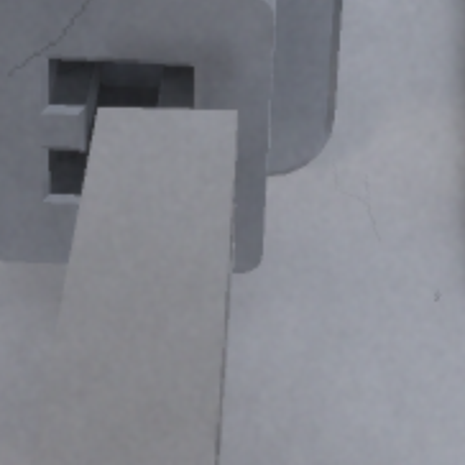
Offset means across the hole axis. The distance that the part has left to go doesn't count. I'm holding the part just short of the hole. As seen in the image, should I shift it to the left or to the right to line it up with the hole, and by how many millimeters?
To the left, 4.8 mm
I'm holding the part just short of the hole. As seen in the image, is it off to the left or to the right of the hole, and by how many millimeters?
To the right, 4.8 mm
